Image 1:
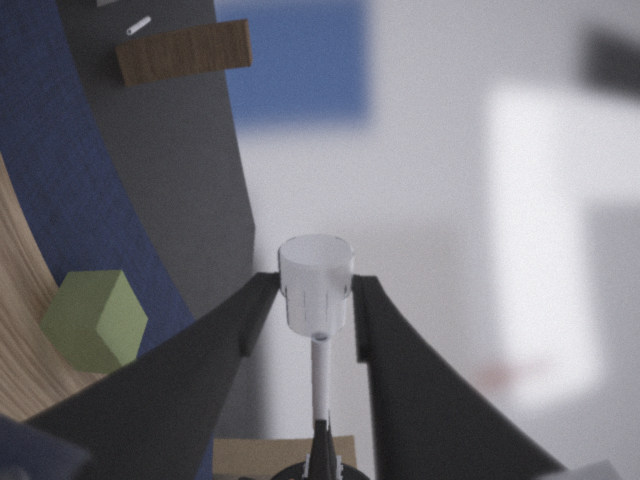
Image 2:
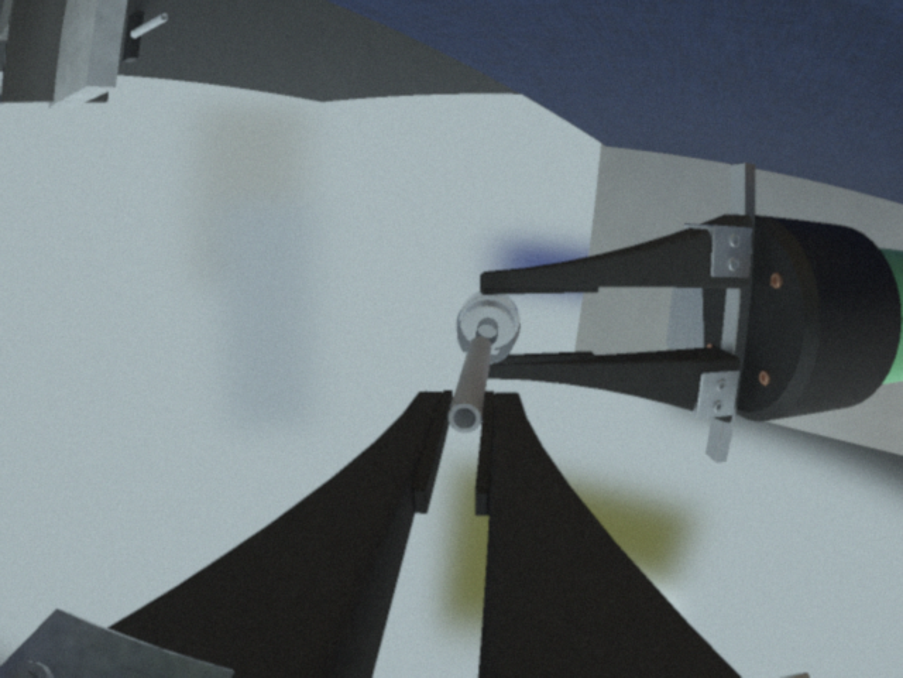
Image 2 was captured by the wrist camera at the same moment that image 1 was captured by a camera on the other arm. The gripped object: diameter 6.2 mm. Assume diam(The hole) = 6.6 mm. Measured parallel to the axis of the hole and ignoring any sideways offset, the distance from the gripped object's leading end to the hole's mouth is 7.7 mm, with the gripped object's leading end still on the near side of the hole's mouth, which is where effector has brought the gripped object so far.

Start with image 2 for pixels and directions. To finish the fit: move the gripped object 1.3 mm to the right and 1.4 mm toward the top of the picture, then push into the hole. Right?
Yes. It's already straight, so go ahead.
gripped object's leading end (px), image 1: (320, 336)
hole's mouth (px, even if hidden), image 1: (316, 320)
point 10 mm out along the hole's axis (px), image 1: (316, 344)
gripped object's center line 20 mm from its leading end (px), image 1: (320, 379)
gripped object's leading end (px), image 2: (480, 346)
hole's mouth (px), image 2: (486, 335)
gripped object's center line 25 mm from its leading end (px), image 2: (474, 374)
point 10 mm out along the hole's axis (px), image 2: (484, 344)
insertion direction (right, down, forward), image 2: [0.11, -0.24, 0.96]
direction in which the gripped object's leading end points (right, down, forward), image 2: [0.11, -0.24, 0.96]
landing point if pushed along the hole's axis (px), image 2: (481, 339)
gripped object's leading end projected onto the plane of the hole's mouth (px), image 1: (320, 317)
